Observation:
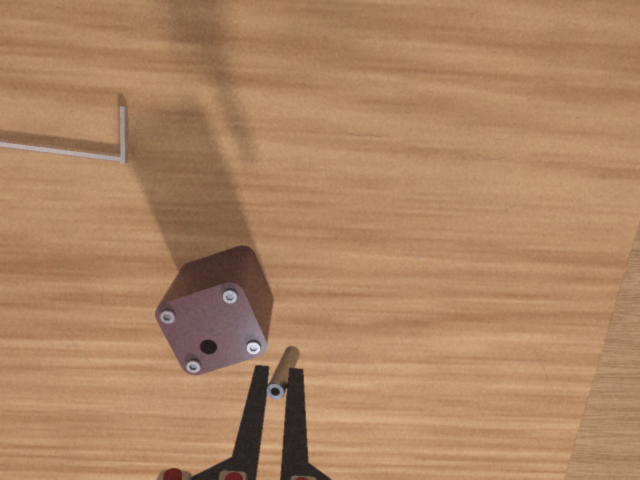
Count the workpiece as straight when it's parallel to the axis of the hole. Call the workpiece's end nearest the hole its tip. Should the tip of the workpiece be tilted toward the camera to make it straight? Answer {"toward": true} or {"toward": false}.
{"toward": true}
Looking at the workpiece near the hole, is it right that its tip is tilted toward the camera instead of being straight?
No
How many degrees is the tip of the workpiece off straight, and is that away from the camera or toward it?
4°, away from the camera
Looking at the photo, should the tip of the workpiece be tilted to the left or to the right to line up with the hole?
To the left.
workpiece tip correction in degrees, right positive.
-11
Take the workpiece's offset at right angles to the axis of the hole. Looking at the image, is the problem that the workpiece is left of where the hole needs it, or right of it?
It's right of it.
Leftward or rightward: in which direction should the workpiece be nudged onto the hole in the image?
Leftward
